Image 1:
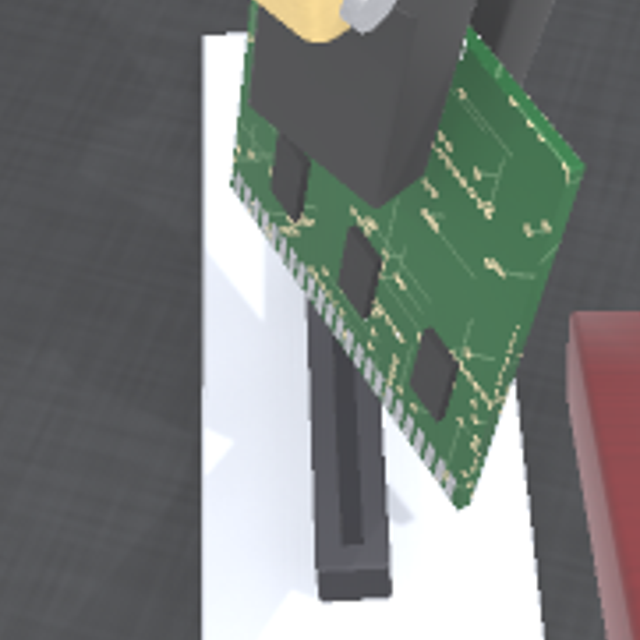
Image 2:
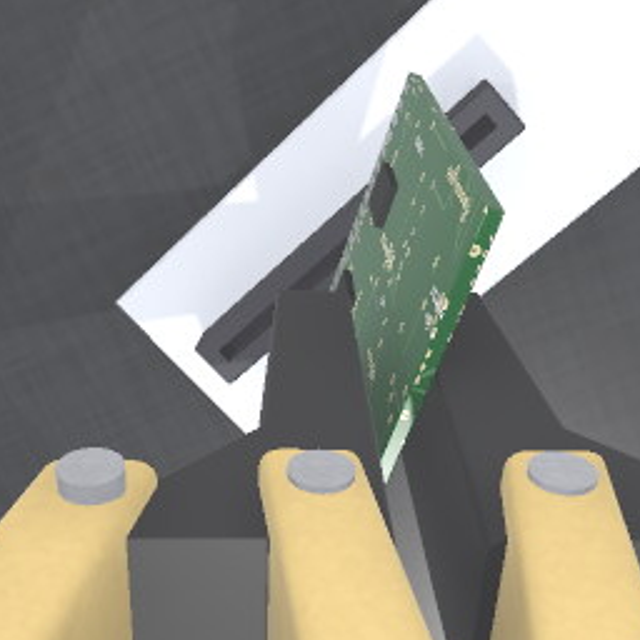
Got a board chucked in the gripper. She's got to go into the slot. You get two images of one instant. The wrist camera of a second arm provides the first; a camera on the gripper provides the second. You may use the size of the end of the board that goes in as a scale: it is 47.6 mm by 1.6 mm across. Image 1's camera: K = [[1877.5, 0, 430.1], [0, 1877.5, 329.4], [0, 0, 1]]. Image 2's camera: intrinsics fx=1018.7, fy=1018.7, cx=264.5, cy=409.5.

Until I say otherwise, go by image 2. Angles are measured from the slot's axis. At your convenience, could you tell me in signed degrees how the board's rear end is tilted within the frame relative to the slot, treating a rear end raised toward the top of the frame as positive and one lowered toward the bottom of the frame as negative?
-6°
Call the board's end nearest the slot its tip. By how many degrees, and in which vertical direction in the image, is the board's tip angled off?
6° up
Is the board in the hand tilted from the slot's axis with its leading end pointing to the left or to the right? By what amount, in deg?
6 degrees left
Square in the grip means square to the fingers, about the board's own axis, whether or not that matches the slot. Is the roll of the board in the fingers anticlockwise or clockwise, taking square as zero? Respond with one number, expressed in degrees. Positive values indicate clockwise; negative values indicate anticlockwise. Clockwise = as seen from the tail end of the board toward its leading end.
16
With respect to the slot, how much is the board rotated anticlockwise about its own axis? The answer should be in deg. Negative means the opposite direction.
29
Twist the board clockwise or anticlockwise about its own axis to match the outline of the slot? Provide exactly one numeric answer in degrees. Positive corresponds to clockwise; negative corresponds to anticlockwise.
29
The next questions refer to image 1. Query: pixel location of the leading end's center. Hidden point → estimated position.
(344, 338)
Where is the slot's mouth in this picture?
(342, 349)
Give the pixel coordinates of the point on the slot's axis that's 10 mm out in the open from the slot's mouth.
(339, 294)
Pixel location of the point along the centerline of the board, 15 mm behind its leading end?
(361, 253)
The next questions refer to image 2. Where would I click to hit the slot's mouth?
(349, 245)
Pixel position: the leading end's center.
(350, 249)
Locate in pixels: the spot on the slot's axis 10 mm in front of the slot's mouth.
(346, 263)
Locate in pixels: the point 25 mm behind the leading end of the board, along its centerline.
(364, 327)
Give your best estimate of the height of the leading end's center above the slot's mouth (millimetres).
1.9
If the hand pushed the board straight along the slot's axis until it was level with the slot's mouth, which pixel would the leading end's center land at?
(351, 246)
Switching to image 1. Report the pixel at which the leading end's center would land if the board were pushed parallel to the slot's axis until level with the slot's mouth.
(344, 349)
